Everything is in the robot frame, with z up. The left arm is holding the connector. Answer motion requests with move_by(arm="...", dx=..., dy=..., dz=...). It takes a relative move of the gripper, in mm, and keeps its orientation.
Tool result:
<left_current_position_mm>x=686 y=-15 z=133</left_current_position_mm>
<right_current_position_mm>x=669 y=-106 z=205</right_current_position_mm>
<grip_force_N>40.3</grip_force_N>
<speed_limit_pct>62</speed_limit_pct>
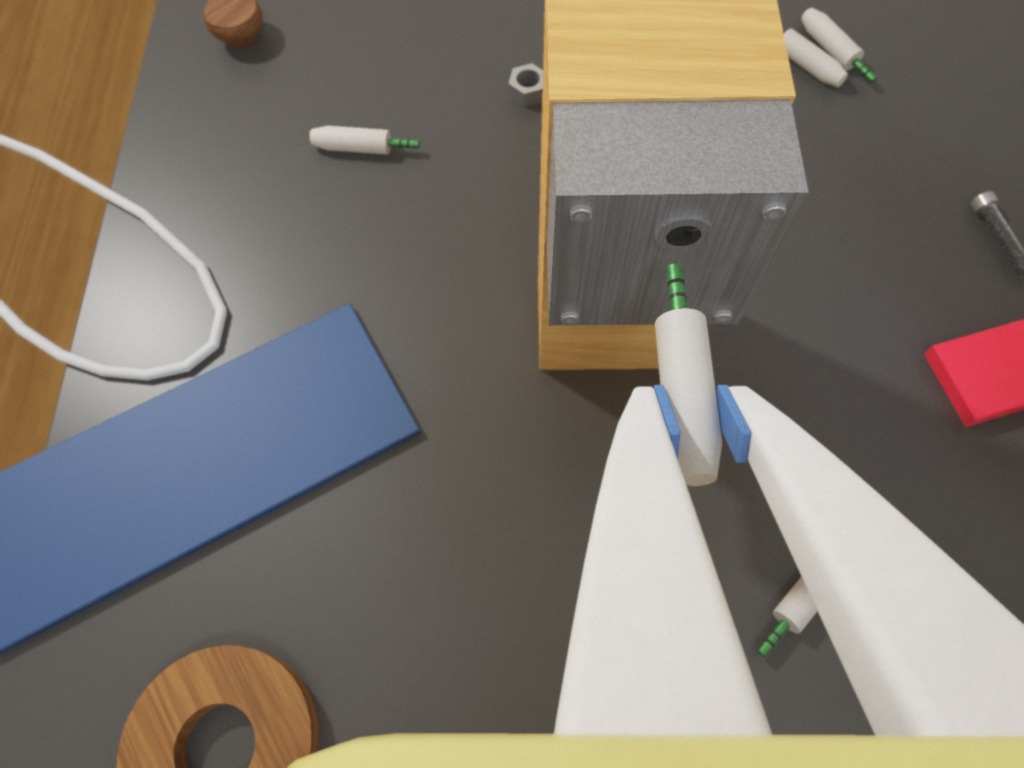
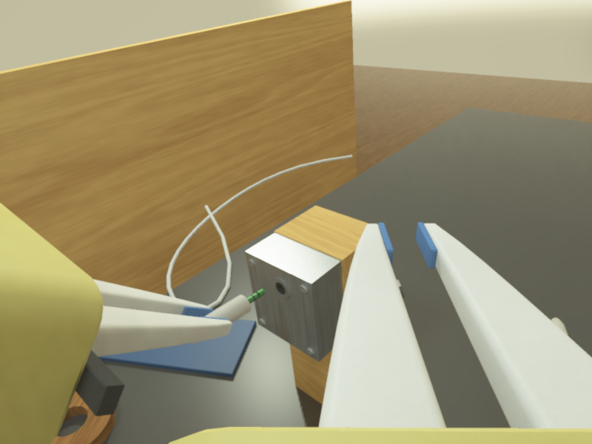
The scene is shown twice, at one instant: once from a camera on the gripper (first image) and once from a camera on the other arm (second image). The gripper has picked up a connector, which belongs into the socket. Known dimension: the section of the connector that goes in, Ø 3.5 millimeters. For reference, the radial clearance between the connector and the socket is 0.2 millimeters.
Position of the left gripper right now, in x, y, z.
x=686 y=-15 z=133
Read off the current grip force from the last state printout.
40.3 N
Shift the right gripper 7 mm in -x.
move_by(arm="right", dx=-7, dy=0, dz=0)
